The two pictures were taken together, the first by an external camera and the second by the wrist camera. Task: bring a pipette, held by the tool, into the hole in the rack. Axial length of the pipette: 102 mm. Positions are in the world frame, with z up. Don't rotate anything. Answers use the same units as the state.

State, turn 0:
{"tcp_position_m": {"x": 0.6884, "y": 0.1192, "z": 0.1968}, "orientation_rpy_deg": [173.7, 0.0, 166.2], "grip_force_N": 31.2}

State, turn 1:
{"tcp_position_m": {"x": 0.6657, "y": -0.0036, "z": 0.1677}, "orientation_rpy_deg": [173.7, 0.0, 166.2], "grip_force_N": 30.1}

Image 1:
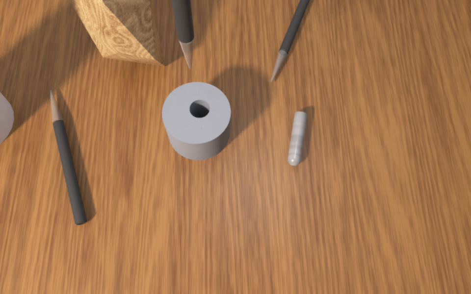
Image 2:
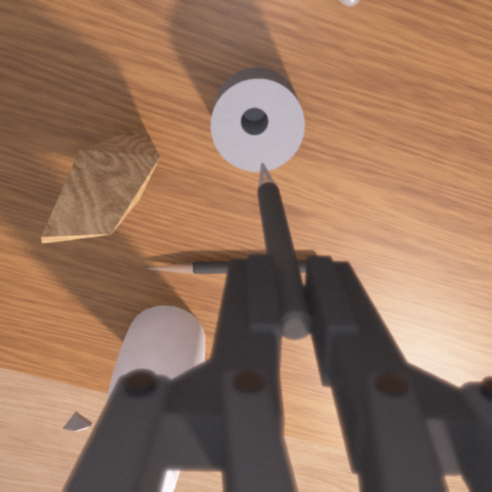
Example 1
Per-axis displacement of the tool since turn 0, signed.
{"x": -0.0227, "y": -0.1228, "z": -0.0291}
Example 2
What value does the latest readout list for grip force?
30.1 N
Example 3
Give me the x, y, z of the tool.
{"x": 0.6657, "y": -0.0036, "z": 0.1677}
